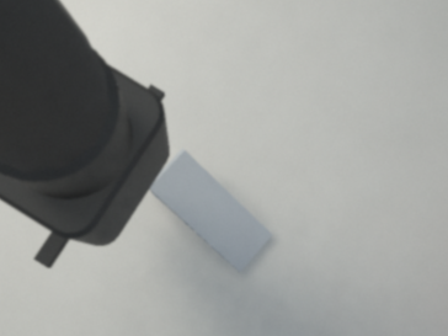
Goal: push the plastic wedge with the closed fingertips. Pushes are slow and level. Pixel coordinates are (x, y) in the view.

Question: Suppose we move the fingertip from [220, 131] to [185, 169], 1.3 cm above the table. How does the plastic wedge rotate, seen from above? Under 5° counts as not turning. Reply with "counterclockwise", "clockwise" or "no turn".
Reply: counterclockwise
